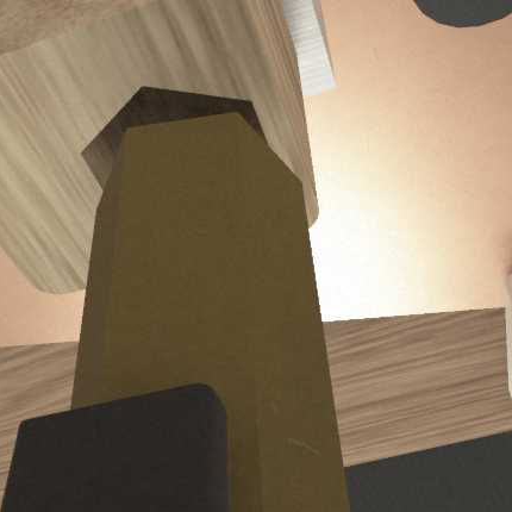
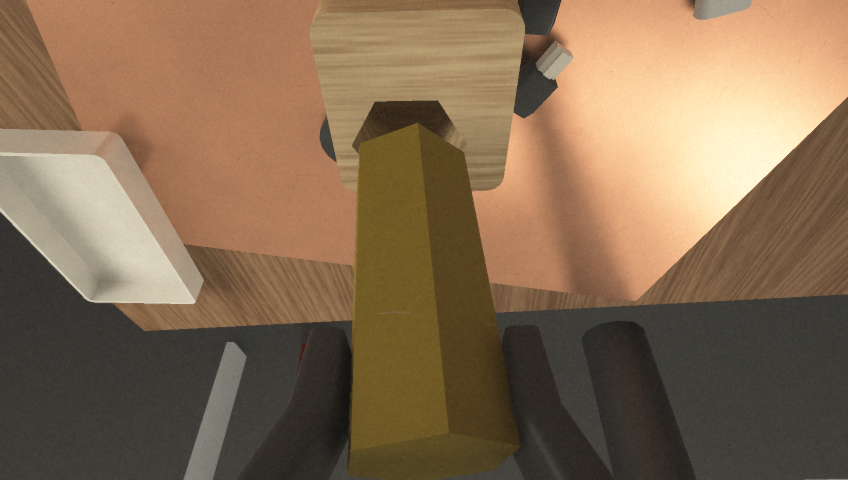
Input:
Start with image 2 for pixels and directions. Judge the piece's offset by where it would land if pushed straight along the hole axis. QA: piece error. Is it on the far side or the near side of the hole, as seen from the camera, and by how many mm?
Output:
Far side, 3.1 mm
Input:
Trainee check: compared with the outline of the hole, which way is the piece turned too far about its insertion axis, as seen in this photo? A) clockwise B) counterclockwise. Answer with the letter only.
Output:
B
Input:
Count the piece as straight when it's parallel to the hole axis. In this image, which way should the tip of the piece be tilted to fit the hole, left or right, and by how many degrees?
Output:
Right, 4 degrees
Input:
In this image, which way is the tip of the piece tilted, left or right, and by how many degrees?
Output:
Left, 4 degrees
